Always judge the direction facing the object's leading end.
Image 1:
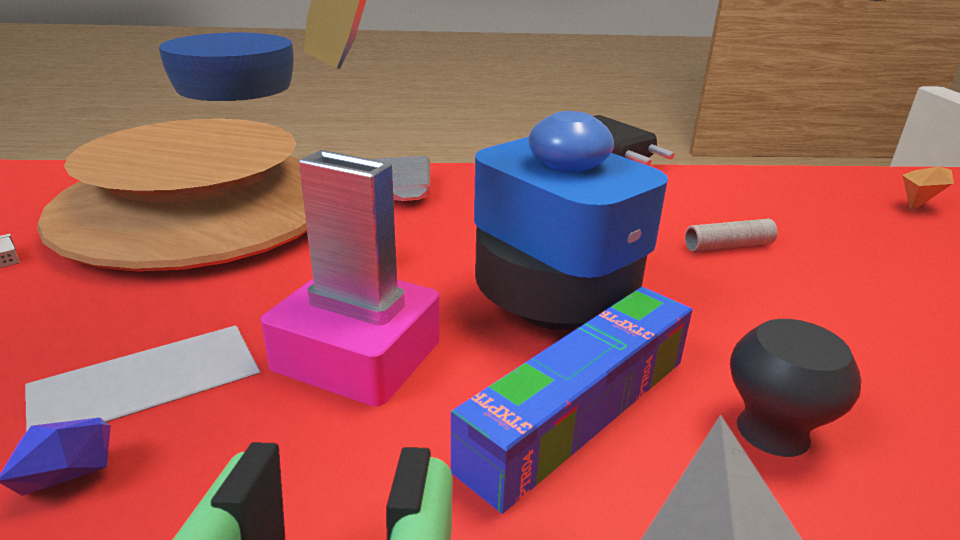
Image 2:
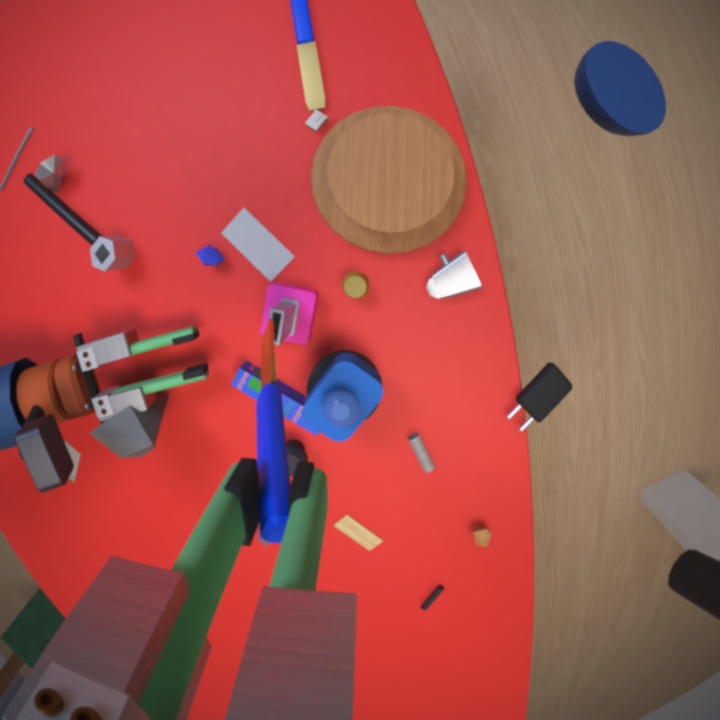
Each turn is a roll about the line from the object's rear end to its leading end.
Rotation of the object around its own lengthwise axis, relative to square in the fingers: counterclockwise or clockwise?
Counterclockwise

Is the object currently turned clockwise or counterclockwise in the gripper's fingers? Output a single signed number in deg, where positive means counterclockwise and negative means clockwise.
25
